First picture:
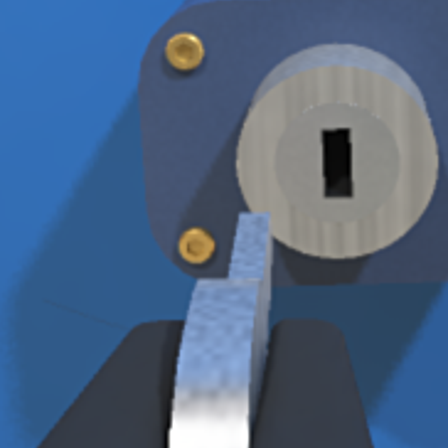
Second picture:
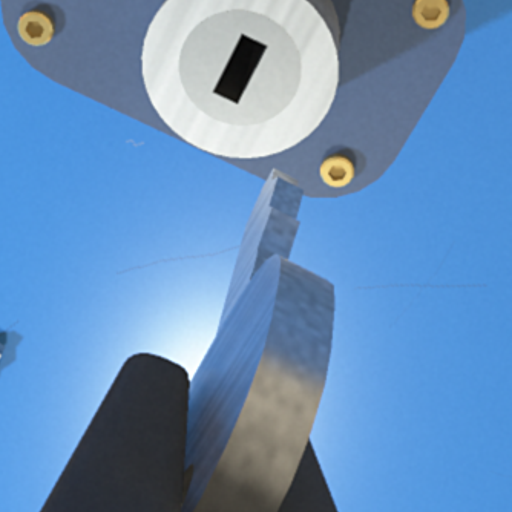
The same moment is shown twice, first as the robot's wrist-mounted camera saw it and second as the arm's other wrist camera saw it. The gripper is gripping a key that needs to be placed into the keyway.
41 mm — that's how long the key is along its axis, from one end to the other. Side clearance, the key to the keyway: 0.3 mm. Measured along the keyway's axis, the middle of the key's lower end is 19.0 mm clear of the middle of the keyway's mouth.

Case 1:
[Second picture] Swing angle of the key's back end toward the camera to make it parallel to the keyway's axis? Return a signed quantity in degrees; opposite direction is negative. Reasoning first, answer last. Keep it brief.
Leading end at (280, 183)
30 mm back along its center line: (227, 423)
If it were straight, that would be at (241, 432)
The difference has a component of 6.2 px toward the camera
At about 14.06 px/mm, that's 6.2 / 14.06 = 0.4 mm
Its back end leans asin(0.4 / 30) = 1° that way, so its leading end points away from the camera
=> -1

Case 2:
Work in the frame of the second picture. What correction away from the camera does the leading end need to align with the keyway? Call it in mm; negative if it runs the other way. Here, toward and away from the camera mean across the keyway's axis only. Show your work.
The second picture: leading end at (280, 183), keyway at (239, 69)
The first picture: leading end at (257, 237), keyway at (337, 163)
Let g be the gap along the axis, d the offset away from the second picture's camera, and s the offset to the right in the second picture
s ≈ 6.2 mm
In the second picture it looks 8.3 mm out along the axis: 0.37 g + 0.92 d - 0.08 s = 8.3
In the first picture it looks 6.2 mm out along the axis: 0.32 g - 0.91 d + 0.27 s = 6.2
Solving: g = 19.3 mm, d = 1.8 mm
=> -1.8

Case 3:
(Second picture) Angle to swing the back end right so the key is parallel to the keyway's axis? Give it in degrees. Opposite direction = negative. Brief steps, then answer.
Leading end at (280, 183)
30 mm back along its center line: (227, 423)
If it were straight, that would be at (241, 432)
The difference has a component of 16.3 px left
At about 17.8 px/mm, that's 16.3 / 17.8 = 0.9 mm
Its back end leans asin(0.9 / 30) = 2° that way, so its leading end points right
=> 2
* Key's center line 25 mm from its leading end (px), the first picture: (235, 410)
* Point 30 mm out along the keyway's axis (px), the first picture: (334, 300)
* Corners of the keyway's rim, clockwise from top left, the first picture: (321, 128), (350, 128), (353, 197), (323, 198)
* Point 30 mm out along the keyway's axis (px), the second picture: (193, 213)
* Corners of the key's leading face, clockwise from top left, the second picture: (273, 167), (298, 180), (287, 198), (263, 186)
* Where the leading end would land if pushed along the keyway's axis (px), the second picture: (294, 98)
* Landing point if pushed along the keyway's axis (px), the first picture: (273, 162)
